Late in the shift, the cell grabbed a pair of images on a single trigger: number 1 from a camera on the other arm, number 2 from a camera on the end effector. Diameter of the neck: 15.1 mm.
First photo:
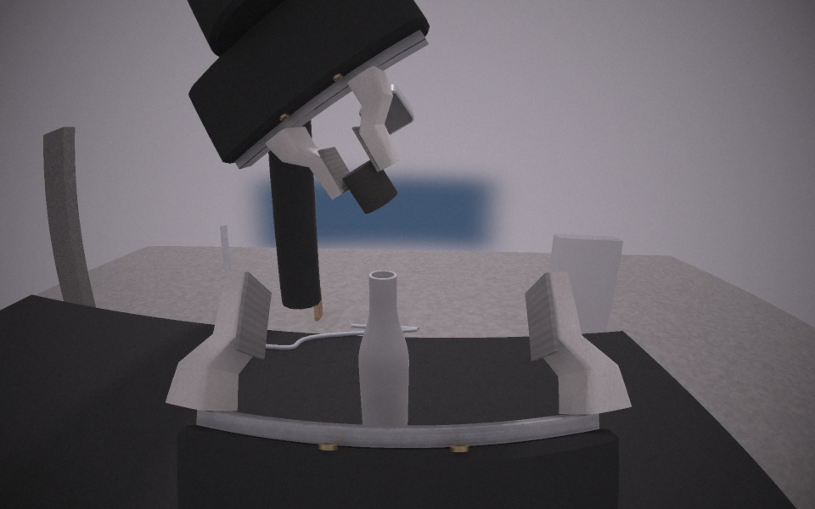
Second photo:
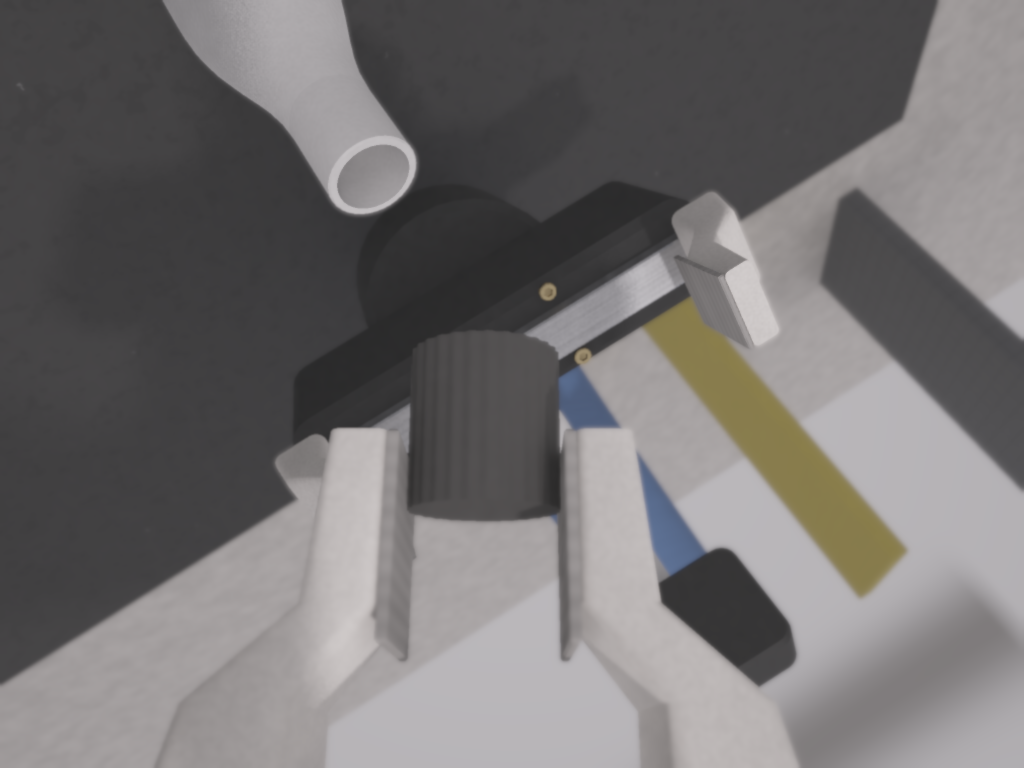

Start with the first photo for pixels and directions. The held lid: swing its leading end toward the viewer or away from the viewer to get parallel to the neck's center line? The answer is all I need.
Toward

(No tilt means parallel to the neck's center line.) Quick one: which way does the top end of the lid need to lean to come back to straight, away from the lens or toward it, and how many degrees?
Away from the lens, 6.2°

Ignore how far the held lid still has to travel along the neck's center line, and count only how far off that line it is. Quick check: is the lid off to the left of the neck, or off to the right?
It's off to the left.

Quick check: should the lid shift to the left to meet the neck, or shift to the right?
It should shift to the right.

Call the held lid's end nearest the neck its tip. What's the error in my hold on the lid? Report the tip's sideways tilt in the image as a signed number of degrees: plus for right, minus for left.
32.2°

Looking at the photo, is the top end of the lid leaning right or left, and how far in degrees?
Left, 32.2°
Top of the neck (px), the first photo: [382, 274]
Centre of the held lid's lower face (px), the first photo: [381, 202]
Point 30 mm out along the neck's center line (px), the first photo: [382, 219]
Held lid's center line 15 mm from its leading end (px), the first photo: [365, 178]
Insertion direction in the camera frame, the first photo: [-0.02, 0.97, 0.26]
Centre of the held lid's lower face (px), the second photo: [485, 356]
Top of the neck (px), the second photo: [373, 177]
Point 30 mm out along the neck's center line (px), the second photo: [462, 309]
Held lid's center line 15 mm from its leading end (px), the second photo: [484, 463]
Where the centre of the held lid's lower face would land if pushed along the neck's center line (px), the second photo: [369, 180]
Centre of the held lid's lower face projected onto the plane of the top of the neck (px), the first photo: [381, 274]
